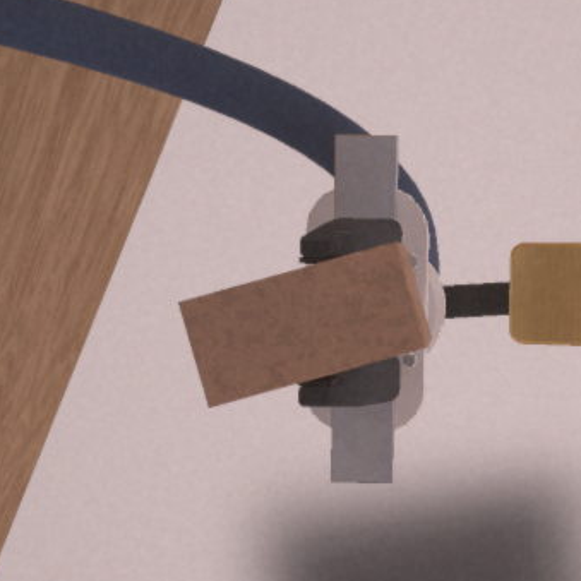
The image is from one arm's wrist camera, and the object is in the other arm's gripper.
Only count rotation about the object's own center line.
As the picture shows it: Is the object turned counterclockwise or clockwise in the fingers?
counterclockwise

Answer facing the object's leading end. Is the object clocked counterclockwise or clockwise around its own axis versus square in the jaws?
counterclockwise

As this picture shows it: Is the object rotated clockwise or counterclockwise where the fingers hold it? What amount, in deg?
counterclockwise, 17°

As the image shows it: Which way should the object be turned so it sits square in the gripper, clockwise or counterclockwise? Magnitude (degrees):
clockwise, 17°
